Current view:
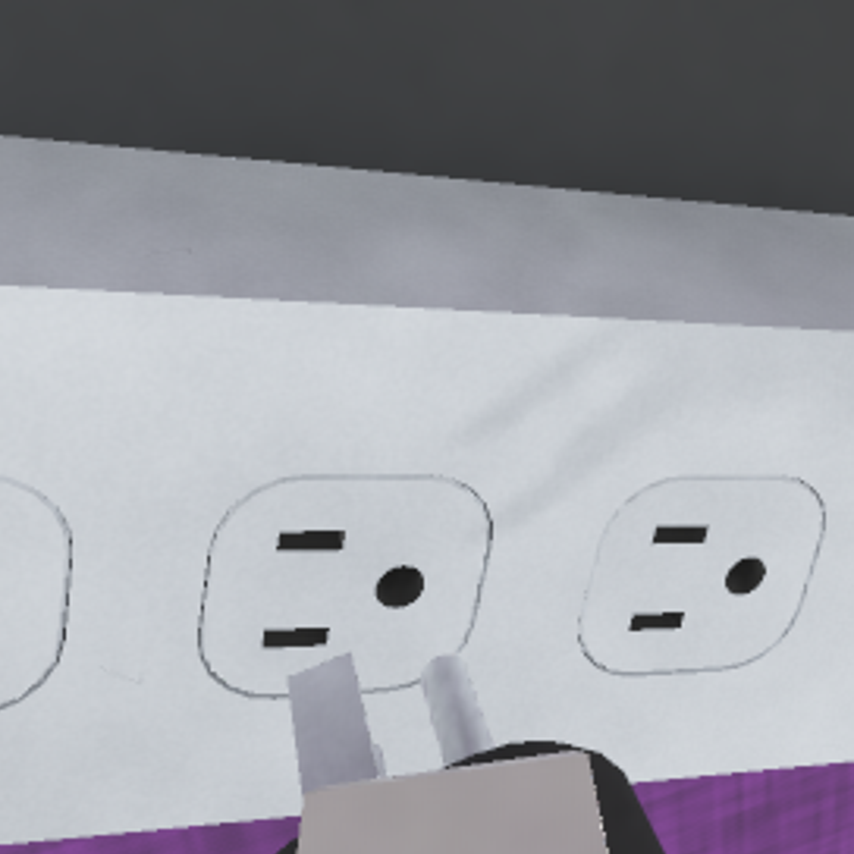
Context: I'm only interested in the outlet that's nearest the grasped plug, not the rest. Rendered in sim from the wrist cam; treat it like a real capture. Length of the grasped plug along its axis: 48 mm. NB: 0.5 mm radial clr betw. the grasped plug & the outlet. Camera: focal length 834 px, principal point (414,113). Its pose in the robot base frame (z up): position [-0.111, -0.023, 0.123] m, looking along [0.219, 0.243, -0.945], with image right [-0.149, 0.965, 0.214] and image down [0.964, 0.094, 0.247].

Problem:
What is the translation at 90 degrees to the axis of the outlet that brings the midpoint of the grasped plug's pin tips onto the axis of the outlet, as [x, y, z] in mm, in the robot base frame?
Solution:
[-1.1, -2.1, 0.0]
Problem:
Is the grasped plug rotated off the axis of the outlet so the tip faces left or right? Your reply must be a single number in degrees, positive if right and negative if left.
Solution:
-2
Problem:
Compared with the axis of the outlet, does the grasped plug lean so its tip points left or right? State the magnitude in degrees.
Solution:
2° left
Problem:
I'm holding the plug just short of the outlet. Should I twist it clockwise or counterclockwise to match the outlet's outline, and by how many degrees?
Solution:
Clockwise, 22 degrees.
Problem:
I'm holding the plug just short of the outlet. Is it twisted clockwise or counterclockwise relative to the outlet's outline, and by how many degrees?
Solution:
Counterclockwise, 22 degrees.
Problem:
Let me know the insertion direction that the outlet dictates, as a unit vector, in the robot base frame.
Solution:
[0.00, 0.00, -1.00]
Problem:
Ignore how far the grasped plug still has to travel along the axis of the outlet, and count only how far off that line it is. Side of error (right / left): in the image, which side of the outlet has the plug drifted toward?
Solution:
Right
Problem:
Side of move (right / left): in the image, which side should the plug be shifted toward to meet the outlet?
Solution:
Left
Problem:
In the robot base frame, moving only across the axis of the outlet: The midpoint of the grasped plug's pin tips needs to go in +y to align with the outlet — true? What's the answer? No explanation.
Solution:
no
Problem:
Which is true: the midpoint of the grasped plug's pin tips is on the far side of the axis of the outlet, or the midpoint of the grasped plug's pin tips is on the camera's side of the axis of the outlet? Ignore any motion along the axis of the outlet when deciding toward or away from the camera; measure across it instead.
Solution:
far side
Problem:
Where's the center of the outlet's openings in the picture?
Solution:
(349,588)
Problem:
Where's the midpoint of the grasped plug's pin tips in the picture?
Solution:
(385,692)
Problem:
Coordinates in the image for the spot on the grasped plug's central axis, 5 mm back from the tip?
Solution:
(397,741)
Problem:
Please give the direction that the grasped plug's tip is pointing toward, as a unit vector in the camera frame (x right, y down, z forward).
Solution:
[-0.26, -0.26, 0.93]
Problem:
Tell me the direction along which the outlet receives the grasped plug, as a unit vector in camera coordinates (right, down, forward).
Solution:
[-0.21, -0.25, 0.94]
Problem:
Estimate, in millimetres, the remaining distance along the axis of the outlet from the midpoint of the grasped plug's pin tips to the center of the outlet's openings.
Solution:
12.1 mm
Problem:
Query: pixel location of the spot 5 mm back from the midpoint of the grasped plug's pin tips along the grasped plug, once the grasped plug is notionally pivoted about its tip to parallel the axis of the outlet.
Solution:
(395,741)
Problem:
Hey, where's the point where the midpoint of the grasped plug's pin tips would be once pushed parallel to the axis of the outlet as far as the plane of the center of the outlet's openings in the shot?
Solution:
(366,595)
